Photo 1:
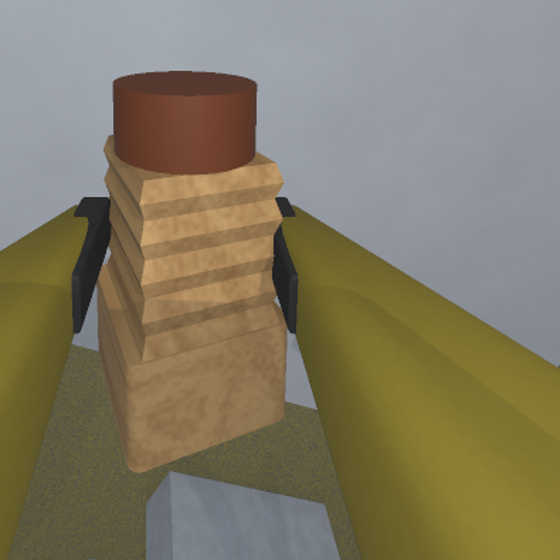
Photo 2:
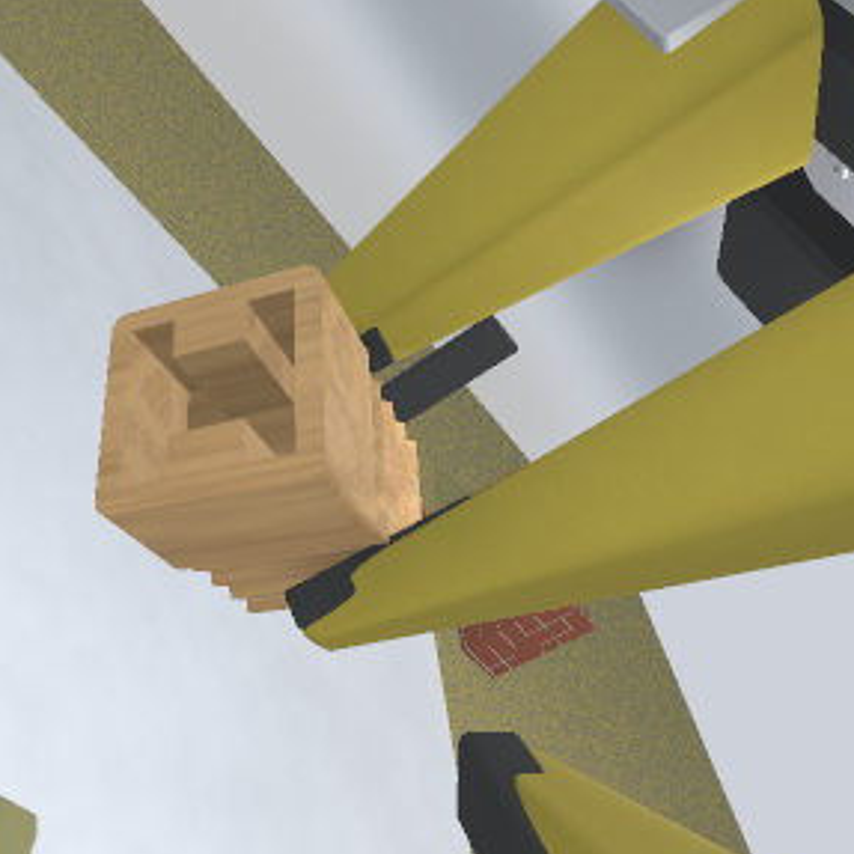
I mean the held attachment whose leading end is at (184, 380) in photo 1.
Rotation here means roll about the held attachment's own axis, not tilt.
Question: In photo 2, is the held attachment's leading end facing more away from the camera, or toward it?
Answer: toward
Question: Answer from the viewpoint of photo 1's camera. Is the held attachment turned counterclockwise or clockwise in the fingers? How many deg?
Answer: counterclockwise, 20.8 degrees
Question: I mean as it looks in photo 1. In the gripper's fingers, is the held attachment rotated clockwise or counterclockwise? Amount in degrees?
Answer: counterclockwise, 20.8 degrees
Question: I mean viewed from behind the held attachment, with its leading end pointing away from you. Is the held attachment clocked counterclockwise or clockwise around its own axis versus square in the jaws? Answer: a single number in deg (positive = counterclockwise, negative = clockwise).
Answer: 20.8
